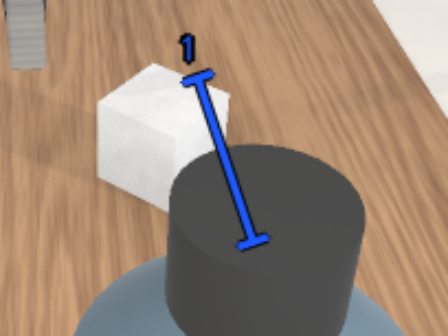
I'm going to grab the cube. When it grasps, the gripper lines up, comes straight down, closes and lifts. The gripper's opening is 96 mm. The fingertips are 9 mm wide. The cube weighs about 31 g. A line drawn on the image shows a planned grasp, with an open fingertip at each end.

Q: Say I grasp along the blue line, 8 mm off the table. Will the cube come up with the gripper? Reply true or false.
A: false
